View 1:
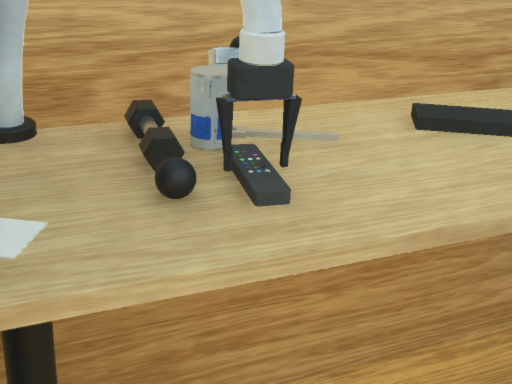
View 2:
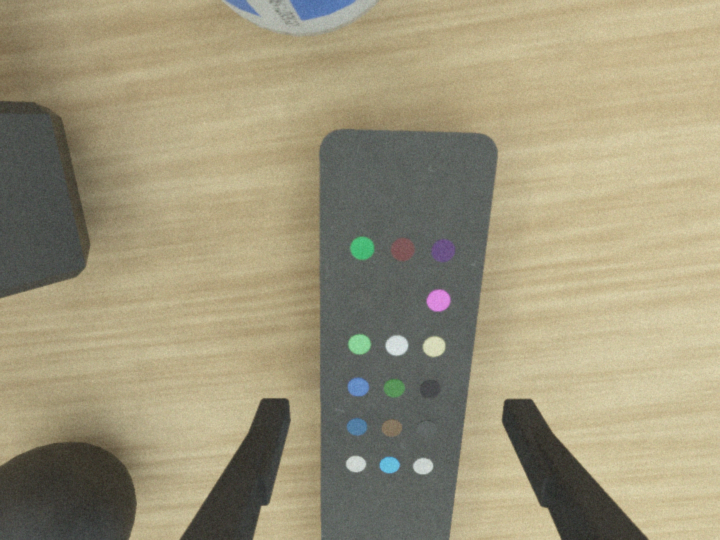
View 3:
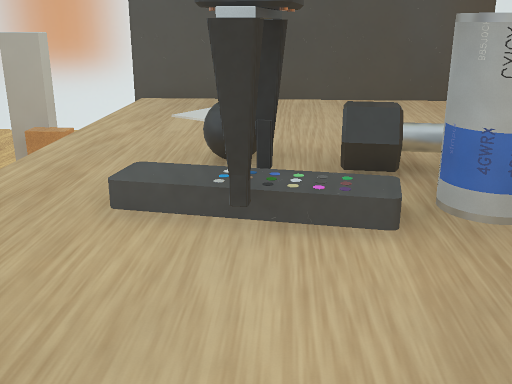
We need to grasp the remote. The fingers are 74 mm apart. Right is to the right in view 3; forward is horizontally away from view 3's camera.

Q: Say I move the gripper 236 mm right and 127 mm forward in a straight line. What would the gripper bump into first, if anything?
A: The remote
